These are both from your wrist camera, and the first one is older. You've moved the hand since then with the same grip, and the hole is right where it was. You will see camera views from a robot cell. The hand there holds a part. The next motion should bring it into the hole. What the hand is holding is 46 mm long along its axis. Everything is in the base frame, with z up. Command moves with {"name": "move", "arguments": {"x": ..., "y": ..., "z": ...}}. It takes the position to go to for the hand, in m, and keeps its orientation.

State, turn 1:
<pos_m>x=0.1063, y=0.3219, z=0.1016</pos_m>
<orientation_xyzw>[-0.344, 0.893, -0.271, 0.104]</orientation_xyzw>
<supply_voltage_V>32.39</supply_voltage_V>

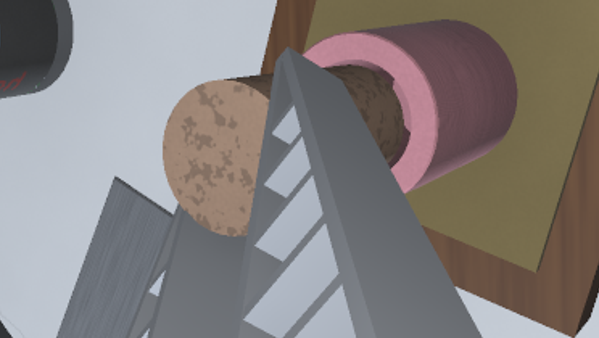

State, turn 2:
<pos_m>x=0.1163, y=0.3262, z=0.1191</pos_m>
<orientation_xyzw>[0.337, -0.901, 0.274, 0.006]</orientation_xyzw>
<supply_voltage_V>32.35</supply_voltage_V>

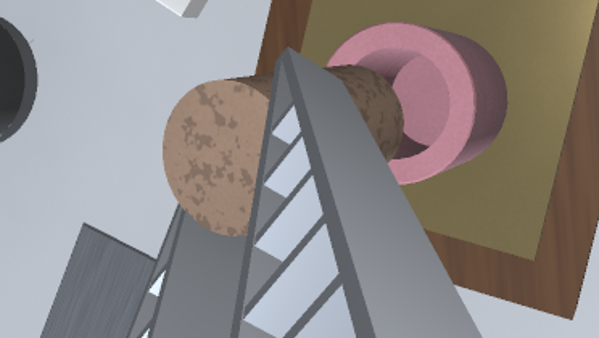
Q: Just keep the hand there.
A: {"name": "move", "arguments": {"x": 0.1163, "y": 0.3262, "z": 0.1191}}
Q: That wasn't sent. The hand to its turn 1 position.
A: {"name": "move", "arguments": {"x": 0.1063, "y": 0.3219, "z": 0.1016}}
